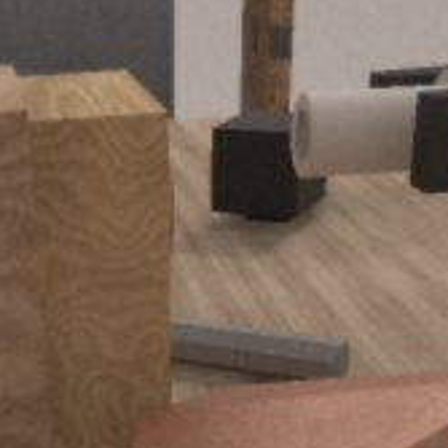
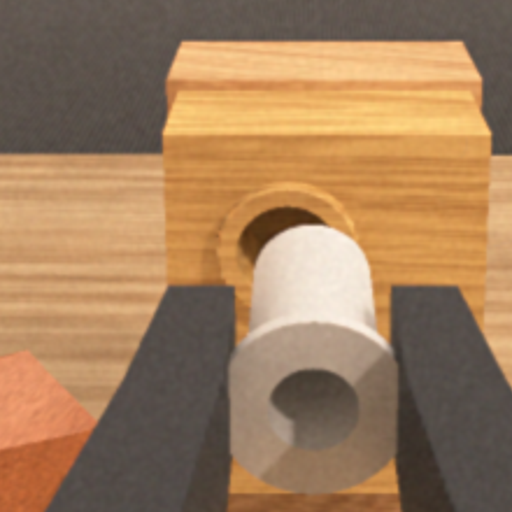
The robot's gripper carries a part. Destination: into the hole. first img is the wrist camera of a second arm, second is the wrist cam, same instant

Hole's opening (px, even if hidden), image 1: [164, 198]
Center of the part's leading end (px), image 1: [302, 135]
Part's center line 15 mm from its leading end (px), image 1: [381, 131]
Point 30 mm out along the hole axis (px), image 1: [325, 187]
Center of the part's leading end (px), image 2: [311, 279]
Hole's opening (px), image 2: [287, 254]
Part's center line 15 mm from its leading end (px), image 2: [312, 339]
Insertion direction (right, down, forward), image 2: [0.00, -0.23, 0.97]
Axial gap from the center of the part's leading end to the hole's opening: 0.0262 m
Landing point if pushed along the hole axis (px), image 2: [310, 200]
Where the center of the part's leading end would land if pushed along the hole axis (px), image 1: [160, 145]
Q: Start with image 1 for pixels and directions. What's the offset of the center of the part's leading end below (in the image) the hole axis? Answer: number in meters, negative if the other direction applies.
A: -0.0093
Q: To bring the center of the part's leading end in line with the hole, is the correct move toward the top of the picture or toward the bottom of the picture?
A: Down
